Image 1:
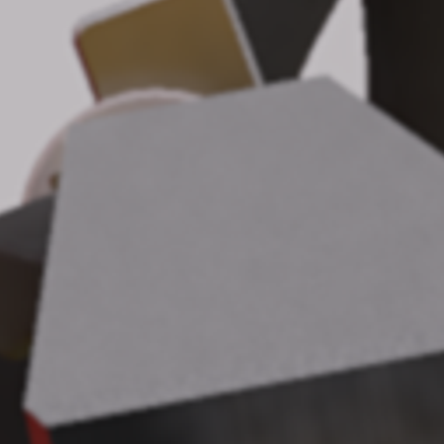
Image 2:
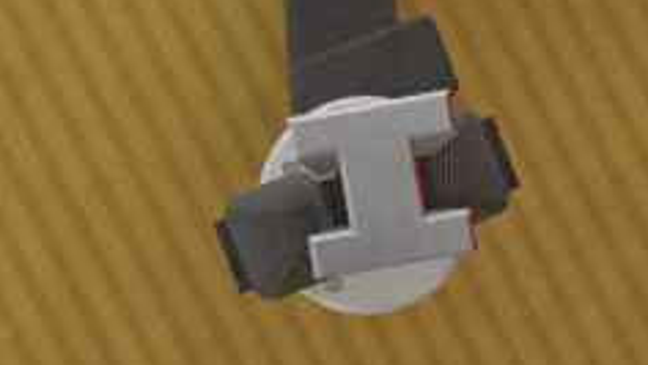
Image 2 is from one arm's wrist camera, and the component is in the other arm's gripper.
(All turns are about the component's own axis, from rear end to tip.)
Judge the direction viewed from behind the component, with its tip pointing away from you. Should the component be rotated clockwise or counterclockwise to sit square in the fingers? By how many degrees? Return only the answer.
clockwise, 11.0 deg

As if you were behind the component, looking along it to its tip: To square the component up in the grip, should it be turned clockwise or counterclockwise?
clockwise

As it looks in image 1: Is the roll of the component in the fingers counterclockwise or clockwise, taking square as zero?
counterclockwise
